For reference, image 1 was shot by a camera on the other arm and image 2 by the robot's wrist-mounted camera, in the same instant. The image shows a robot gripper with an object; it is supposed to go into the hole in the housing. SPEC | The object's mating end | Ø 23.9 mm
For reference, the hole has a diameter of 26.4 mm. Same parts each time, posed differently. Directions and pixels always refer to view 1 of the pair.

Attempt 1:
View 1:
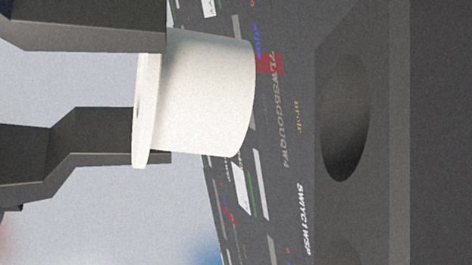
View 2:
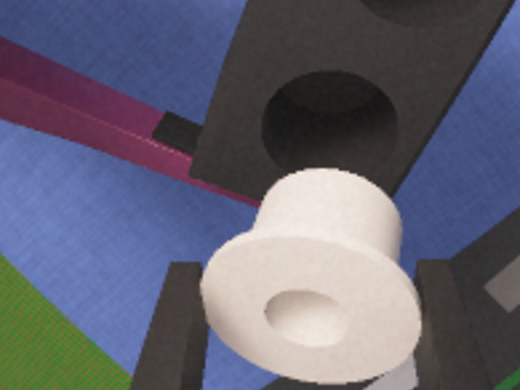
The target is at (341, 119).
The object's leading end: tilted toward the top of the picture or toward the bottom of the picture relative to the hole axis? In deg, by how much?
down, 5°
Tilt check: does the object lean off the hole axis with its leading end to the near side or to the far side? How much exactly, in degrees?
far side, 7°
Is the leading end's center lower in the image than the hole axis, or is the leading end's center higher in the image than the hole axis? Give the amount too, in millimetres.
higher, 3 mm
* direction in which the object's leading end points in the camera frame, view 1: [0.97, 0.07, 0.23]

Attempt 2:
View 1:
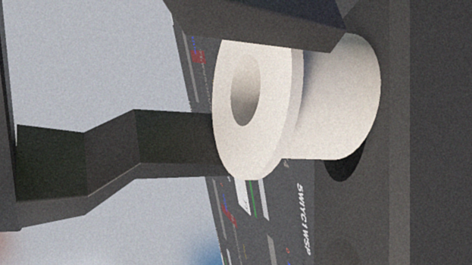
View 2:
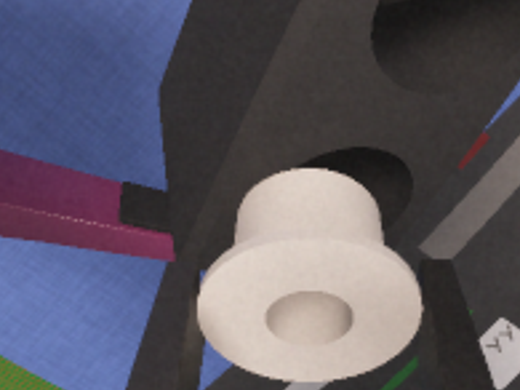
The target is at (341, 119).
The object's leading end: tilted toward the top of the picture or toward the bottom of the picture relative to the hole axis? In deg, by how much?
down, 2°
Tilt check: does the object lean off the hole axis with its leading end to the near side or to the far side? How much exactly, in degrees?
far side, 15°
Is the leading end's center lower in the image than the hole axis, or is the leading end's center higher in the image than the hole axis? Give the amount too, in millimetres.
higher, 4 mm
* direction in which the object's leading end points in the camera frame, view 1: [0.94, -0.02, 0.35]

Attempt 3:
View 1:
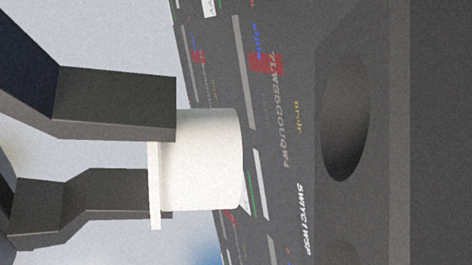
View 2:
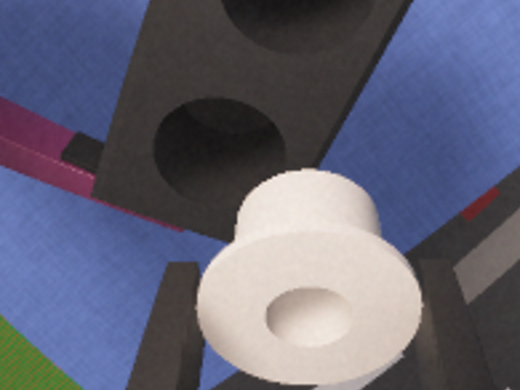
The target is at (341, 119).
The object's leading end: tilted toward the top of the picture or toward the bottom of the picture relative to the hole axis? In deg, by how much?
up, 3°
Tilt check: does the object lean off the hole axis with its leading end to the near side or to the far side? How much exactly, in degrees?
far side, 2°
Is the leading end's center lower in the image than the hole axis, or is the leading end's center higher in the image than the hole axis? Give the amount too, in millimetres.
lower, 9 mm
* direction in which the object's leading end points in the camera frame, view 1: [0.99, -0.04, 0.11]

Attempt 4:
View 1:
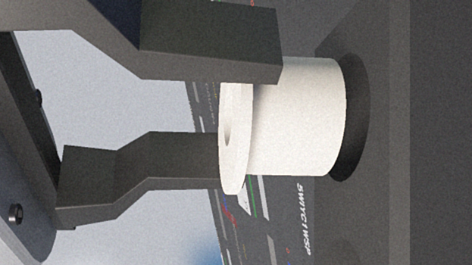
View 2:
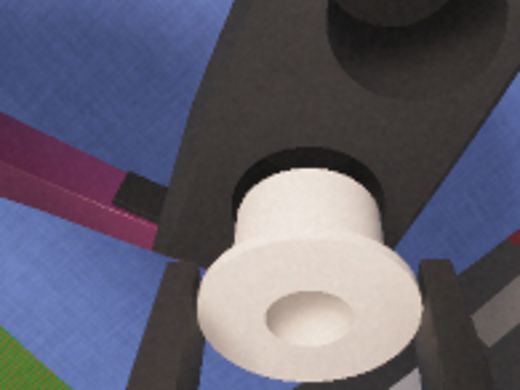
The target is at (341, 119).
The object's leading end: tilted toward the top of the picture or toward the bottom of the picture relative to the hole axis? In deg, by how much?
0°
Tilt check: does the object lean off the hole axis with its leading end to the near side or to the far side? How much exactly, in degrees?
0°
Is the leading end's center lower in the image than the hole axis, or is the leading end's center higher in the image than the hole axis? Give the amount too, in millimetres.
0 mm
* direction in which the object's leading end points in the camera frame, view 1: [1.00, 0.01, 0.09]

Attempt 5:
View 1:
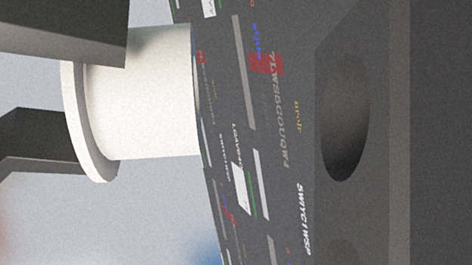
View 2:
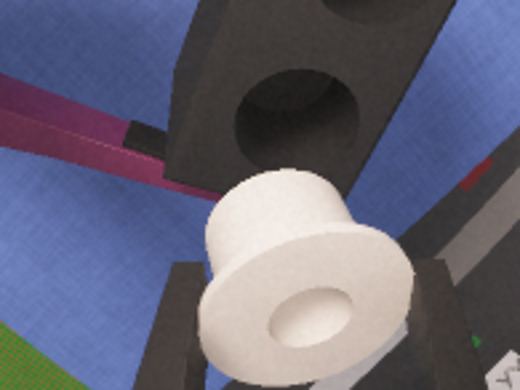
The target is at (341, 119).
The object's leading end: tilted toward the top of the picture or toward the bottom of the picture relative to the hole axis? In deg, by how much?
up, 6°
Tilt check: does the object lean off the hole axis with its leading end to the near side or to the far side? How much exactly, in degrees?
near side, 7°
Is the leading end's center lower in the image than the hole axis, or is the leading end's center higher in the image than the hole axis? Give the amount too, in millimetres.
higher, 5 mm
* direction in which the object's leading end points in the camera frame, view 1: [1.00, -0.06, -0.05]

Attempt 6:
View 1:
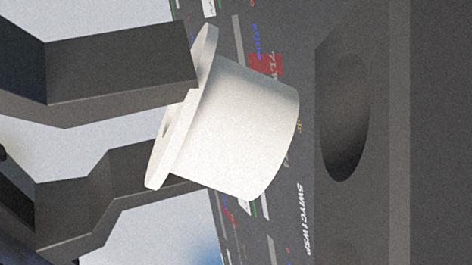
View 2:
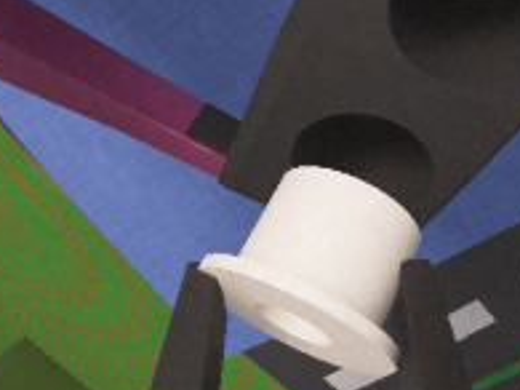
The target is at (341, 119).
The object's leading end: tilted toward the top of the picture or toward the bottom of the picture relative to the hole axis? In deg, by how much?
down, 20°
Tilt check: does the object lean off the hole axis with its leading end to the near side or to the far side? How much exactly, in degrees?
far side, 5°
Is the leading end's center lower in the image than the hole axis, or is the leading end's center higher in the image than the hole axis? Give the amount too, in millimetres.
lower, 6 mm
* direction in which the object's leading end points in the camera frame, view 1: [0.92, 0.33, 0.23]
